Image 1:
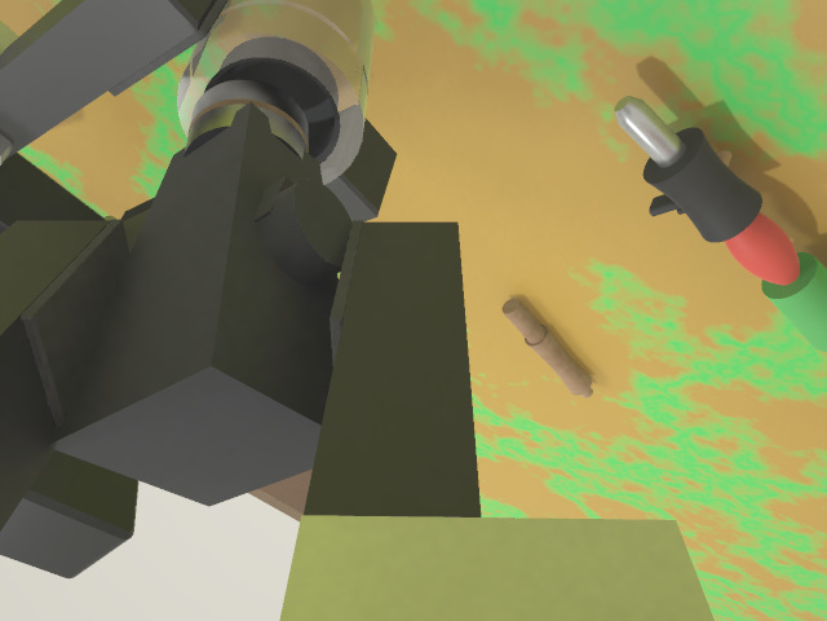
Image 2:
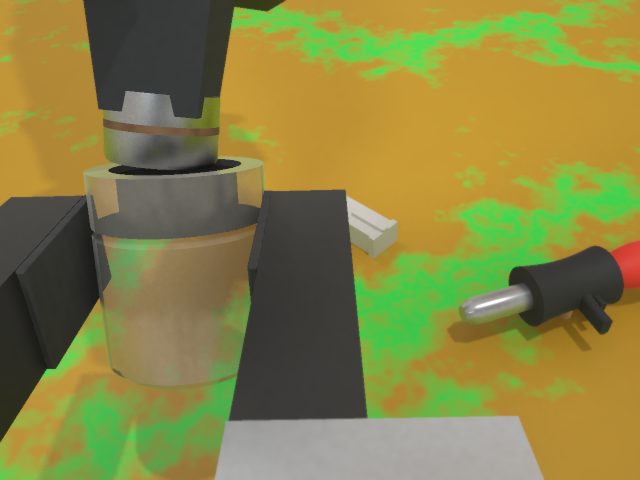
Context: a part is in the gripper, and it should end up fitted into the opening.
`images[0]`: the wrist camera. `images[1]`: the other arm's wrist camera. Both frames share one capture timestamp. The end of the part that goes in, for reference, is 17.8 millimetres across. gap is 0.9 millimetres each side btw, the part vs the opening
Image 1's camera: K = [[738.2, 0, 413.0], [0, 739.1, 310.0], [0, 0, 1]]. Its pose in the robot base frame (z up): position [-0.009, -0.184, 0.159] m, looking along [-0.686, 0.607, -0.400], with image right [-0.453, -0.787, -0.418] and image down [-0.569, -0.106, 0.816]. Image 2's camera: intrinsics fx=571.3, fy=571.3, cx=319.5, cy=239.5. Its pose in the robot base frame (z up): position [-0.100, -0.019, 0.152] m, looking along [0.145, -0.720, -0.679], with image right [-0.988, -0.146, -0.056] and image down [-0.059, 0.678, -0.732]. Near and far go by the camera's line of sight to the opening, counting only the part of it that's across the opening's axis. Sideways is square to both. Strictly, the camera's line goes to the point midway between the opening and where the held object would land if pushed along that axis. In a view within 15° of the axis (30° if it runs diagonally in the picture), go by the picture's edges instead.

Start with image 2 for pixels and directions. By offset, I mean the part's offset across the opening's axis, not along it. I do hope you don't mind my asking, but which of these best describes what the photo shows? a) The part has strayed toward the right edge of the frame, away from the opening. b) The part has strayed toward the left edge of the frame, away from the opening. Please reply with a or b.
b
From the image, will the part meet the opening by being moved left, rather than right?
No
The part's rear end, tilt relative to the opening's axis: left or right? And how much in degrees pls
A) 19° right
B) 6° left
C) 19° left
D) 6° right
D
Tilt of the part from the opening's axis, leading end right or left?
left
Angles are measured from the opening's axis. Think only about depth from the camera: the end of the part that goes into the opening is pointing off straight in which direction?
Away from the camera
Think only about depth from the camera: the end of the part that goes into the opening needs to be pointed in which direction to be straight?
Toward the camera
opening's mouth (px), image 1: (271, 120)
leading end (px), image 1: (251, 124)
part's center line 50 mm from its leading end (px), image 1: (215, 409)
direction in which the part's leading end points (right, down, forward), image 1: [-0.04, -0.81, 0.59]
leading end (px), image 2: (161, 161)
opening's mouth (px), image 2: (176, 166)
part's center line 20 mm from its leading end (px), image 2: (164, 30)
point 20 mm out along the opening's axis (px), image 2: (165, 39)
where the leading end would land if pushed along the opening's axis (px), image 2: (162, 168)
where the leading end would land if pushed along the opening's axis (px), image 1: (252, 120)
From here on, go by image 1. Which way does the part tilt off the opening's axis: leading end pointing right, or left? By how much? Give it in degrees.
left, 5°
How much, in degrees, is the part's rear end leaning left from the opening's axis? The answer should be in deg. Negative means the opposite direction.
-5
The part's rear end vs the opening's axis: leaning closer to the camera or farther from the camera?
farther
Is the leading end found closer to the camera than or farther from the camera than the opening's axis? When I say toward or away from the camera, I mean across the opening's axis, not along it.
farther
